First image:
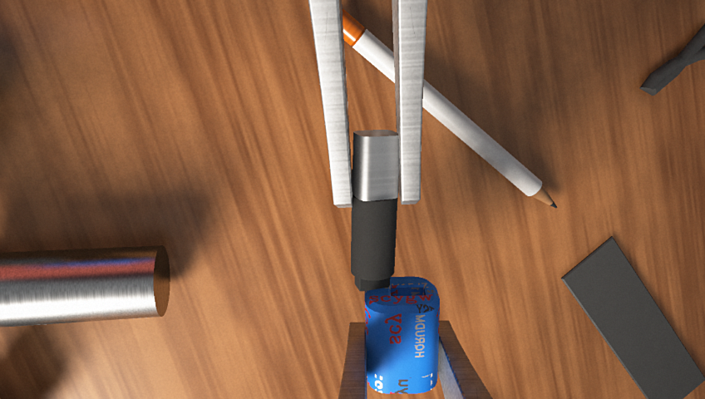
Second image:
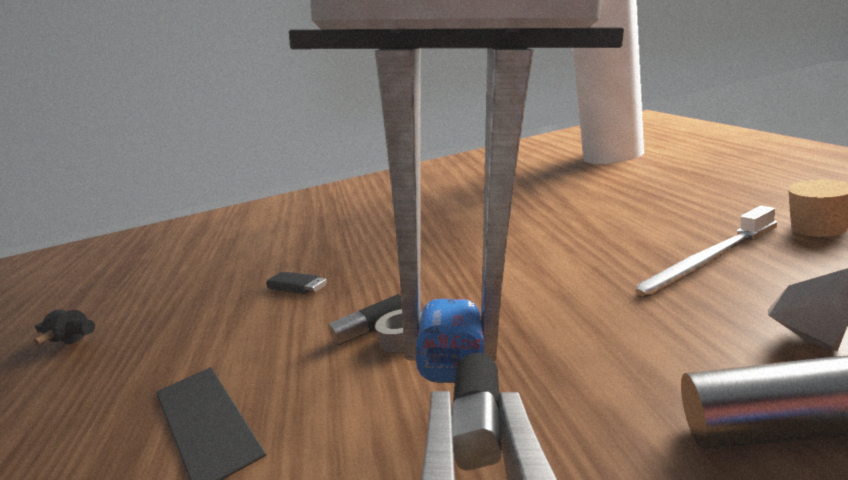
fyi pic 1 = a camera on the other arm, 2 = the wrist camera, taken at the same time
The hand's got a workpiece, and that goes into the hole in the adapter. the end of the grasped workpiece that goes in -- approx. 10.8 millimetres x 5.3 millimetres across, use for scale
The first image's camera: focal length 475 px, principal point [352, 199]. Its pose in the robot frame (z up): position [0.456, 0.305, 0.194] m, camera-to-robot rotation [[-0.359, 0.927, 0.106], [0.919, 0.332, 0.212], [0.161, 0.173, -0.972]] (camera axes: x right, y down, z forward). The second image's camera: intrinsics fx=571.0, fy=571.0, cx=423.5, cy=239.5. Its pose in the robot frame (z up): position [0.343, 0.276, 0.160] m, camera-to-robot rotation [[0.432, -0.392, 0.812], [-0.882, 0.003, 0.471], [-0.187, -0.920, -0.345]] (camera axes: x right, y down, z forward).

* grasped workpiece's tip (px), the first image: [372, 285]
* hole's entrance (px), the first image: [407, 290]
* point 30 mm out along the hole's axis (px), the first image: [408, 204]
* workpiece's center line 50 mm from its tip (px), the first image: [376, 136]
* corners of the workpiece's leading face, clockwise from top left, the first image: [355, 284], [383, 280], [389, 287], [359, 291]
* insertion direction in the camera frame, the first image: [0.03, 0.94, 0.33]
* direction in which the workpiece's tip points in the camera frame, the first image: [-0.01, 0.95, 0.31]
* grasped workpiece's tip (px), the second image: [476, 364]
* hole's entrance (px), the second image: [444, 356]
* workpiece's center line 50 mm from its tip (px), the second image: [475, 447]
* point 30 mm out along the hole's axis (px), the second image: [442, 396]
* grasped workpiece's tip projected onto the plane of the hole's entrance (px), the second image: [476, 364]
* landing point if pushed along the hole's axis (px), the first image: [372, 287]
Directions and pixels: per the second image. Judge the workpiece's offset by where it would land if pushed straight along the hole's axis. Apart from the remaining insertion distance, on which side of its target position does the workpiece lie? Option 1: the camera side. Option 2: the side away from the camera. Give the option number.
2
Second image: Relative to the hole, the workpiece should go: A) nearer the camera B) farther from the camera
A
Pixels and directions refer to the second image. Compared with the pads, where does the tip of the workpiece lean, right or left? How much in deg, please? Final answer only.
right, 4°
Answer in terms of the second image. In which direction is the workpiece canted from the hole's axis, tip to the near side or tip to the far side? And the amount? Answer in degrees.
near side, 1°
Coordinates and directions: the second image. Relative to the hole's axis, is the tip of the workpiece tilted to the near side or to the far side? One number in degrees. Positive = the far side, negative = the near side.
-1
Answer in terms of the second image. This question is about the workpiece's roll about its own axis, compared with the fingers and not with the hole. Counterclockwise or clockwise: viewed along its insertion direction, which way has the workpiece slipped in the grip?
It has slipped counterclockwise in the grip.
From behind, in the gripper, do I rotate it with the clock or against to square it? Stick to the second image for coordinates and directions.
with
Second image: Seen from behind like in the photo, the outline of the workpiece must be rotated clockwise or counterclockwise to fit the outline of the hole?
clockwise
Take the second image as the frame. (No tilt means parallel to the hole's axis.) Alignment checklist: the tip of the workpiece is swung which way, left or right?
right
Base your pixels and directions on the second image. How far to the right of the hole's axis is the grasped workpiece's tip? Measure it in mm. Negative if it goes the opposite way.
11.4
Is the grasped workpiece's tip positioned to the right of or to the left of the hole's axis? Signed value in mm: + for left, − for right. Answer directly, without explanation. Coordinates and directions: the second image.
-11.4
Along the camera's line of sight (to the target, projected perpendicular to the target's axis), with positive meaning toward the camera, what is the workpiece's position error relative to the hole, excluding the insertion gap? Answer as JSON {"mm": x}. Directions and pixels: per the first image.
{"mm": -1.9}
